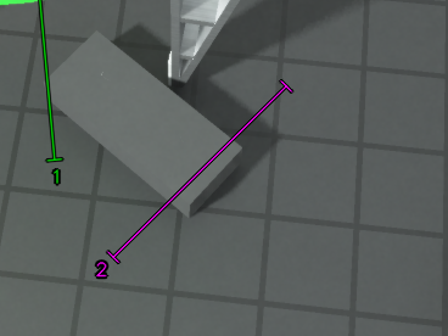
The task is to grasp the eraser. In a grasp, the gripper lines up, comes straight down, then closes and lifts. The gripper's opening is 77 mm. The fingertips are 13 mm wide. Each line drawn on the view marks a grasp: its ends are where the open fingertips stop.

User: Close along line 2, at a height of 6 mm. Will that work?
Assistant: Yes.
